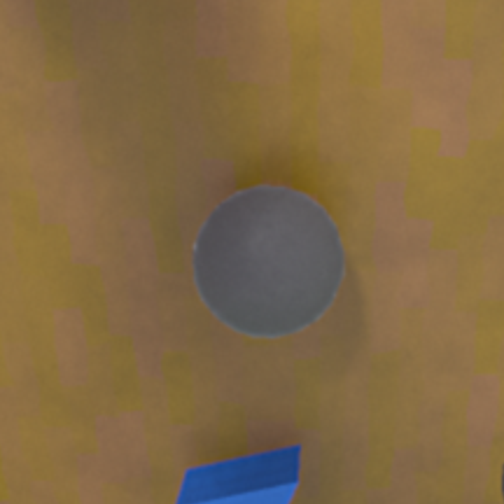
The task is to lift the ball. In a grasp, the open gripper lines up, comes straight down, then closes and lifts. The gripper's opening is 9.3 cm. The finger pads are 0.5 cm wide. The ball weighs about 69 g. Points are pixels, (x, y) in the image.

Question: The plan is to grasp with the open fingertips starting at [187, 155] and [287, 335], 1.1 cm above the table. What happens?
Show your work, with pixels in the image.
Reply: Way in: clear.
The fingers overlap it by 4.6 cm from their tips.
Width at the pads: 5.8 cm
Once gripped, the pads press on it about 10° from head-on.
Weight: about 69 g
Center of mass: [269, 260], 1.5 cm horizontally from the middle of where it's gripped
The pads can hold that.
Answer: It's held firmly, and lifts cleanly.
